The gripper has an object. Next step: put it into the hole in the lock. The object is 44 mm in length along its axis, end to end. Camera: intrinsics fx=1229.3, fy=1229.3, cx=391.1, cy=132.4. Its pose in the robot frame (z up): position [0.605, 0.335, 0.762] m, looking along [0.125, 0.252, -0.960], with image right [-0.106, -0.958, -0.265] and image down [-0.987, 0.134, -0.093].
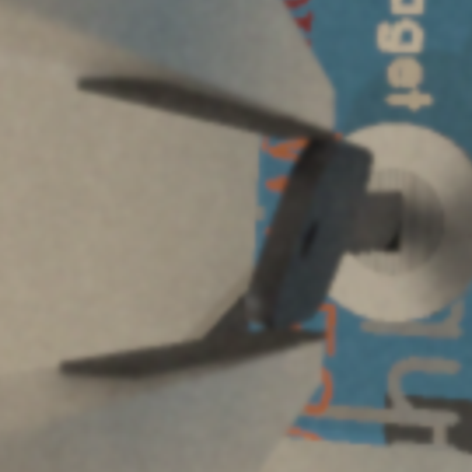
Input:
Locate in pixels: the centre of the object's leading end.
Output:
(392, 221)
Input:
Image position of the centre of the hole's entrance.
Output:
(392, 221)
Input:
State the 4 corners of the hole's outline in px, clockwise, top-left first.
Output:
(385, 190), (402, 190), (400, 253), (382, 252)
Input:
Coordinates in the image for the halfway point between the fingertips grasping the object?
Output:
(303, 234)
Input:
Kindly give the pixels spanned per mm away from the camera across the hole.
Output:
7.5
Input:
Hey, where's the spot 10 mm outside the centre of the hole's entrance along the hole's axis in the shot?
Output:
(370, 219)
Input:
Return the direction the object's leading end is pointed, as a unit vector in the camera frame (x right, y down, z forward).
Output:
[0.23, 0.04, 0.97]
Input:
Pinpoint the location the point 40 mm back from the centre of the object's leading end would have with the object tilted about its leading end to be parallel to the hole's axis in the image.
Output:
(283, 211)
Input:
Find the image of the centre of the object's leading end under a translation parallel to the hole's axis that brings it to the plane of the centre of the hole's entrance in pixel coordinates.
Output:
(392, 221)
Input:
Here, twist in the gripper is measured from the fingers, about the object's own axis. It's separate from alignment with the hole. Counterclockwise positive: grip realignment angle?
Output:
+19°
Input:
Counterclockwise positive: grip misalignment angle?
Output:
-19°
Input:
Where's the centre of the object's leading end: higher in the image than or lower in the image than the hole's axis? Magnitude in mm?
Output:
0.0 mm
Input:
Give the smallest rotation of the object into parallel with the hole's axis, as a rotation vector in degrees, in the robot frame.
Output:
[-2, 3, 0]
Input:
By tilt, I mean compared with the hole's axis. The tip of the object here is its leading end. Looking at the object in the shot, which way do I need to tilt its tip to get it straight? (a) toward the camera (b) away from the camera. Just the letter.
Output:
a
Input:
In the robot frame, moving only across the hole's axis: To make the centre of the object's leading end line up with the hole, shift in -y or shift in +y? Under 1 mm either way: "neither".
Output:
neither
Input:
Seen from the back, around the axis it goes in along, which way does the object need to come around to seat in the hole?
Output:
Counterclockwise
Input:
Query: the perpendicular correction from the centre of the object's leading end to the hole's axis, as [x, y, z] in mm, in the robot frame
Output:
[0.0, 0.0, 0.0]
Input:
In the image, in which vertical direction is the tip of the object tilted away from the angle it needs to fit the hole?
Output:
Up
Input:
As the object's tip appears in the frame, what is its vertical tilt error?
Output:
Tip tilted up
